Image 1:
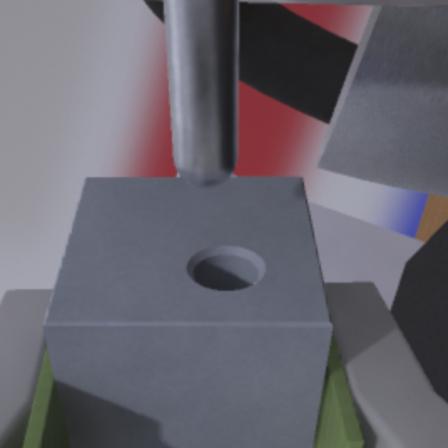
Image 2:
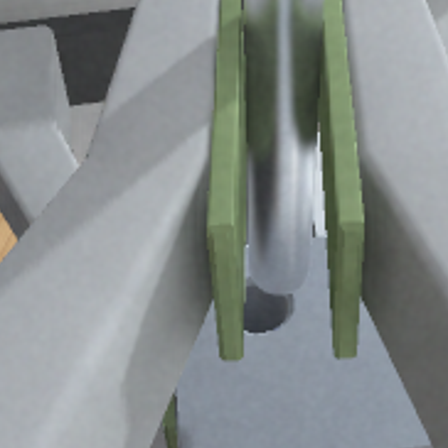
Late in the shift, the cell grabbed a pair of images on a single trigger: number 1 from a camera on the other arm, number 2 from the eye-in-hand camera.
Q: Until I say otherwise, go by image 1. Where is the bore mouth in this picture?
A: [225, 267]
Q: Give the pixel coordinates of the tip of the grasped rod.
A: [206, 185]
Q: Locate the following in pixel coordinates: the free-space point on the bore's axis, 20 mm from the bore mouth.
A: [229, 83]
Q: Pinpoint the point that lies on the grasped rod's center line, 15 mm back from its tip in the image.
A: [202, 33]
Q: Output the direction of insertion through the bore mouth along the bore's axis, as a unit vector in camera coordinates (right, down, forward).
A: [0.02, 0.71, 0.70]
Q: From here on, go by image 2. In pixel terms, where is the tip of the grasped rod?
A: [279, 283]
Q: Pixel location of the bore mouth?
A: [257, 304]
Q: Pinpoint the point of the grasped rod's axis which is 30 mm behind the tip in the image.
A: [282, 70]
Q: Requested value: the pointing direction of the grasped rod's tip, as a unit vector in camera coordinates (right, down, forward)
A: [-0.01, 0.74, 0.67]
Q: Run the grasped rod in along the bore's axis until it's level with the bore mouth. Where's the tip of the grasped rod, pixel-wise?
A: [280, 328]
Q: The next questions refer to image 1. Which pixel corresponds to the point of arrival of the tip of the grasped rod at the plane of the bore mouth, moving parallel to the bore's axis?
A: [206, 248]
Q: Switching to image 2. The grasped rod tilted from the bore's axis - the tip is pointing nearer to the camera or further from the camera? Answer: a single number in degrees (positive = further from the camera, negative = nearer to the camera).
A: 1
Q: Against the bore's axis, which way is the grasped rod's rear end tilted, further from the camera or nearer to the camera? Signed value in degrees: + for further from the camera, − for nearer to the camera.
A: -1
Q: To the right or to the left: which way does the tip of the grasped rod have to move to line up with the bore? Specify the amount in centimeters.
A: Left, 0.26 cm
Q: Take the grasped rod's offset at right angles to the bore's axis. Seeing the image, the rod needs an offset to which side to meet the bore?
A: The left
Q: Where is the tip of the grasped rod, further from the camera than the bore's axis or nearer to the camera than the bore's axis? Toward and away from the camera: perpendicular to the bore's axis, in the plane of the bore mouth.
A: Nearer
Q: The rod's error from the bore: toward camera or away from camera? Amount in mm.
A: Toward camera, 3.7 mm.
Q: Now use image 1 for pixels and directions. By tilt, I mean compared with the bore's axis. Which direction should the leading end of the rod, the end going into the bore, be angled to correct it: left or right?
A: left
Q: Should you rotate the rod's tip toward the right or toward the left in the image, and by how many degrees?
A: Toward the left, 2°
